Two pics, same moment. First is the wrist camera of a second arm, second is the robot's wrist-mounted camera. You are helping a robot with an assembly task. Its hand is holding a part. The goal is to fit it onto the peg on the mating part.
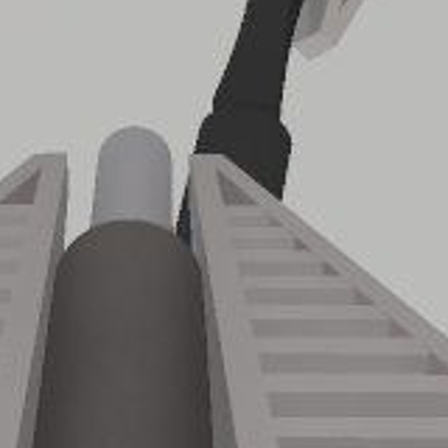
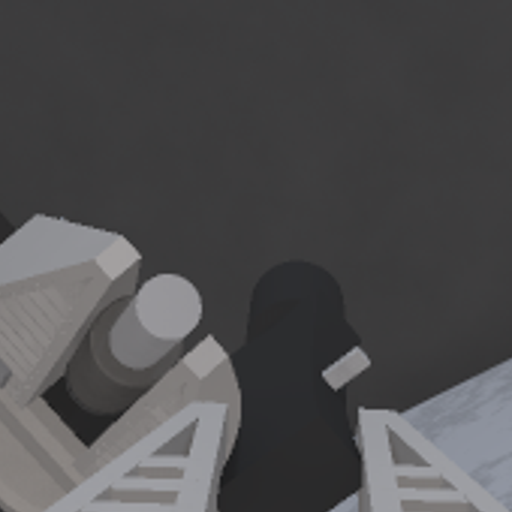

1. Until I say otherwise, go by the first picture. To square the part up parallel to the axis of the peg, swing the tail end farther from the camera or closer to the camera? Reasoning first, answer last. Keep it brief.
Leading end at (223, 241)
30 mm back along its center line: (256, 86)
If it were straight, that would be at (215, 162)
The difference has a component of 82.8 px closer to the camera
At about 6.27 px/mm, that's 82.8 / 6.27 = 13.2 mm
Its tail end leans asin(13.2 / 30) = 26° that way, so its leading end points farther from the camera
Answer: Farther
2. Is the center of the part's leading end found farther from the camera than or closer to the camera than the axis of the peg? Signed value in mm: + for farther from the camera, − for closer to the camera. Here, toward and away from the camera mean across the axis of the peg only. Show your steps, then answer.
The first picture: leading end at (223, 241), peg at (134, 161)
The second picture: leading end at (297, 305), peg at (168, 306)
Let g be the gap along the axis, d the offset away from the first picture's camera, and s the offset to the right in the first picture
s ≈ 11.3 mm
In the first picture it looks -10.2 mm out along the axis: 0.36 g - 0.93 d + 0.08 s = -10.2
In the second picture it looks 12.6 mm out along the axis: 0.21 g + 0.97 d - 0.15 s = 12.6
Solving: g = 4.6 mm, d = 13.7 mm
Answer: 13.7
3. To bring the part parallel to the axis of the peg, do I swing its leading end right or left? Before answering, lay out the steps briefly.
Leading end at (223, 241)
30 mm back along its center line: (256, 86)
If it were straight, that would be at (215, 162)
The difference has a component of 40.6 px right
At about 6.64 px/mm, that's 40.6 / 6.64 = 6.1 mm
Its tail end leans asin(6.1 / 30) = 12° that way, so its leading end points left
Answer: Right
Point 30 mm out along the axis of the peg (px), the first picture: (138, 88)
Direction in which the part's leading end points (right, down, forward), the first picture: [-0.19, 0.74, -0.64]
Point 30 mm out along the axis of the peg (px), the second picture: (202, 270)
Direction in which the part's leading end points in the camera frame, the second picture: [-0.01, -0.40, 0.92]
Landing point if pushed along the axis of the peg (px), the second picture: (290, 310)
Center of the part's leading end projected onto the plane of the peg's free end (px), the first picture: (225, 256)
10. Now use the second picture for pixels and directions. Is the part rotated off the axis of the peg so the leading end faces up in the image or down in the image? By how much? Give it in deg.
26 deg up
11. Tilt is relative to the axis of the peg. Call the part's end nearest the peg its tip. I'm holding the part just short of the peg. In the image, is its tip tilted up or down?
Up
